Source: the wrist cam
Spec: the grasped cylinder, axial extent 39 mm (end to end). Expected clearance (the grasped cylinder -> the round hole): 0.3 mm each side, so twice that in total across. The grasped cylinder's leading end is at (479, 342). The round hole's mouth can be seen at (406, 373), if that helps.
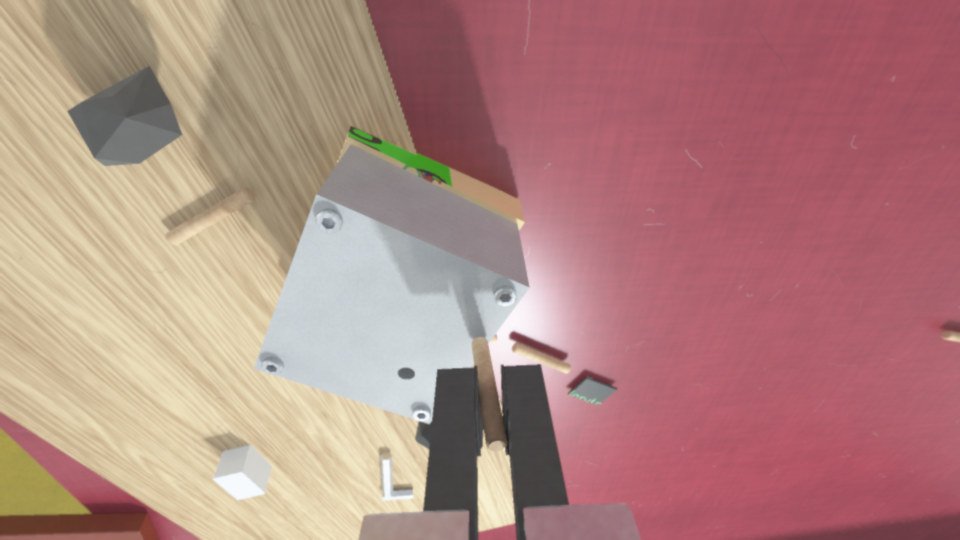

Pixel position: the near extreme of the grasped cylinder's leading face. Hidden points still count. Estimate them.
(480, 337)
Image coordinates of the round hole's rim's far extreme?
(406, 379)
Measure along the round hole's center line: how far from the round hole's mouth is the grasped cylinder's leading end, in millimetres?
1.2 mm
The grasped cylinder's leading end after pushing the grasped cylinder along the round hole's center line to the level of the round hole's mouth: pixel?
(479, 339)
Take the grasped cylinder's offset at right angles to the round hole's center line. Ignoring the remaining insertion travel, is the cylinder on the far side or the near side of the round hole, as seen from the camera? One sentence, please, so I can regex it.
It is on the near side.
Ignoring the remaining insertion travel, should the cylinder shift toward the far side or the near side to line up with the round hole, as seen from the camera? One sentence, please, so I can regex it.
It should shift toward the far side.
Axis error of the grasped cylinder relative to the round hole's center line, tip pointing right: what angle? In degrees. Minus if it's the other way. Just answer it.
-6
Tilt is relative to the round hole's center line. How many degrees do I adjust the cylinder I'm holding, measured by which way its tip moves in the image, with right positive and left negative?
6°
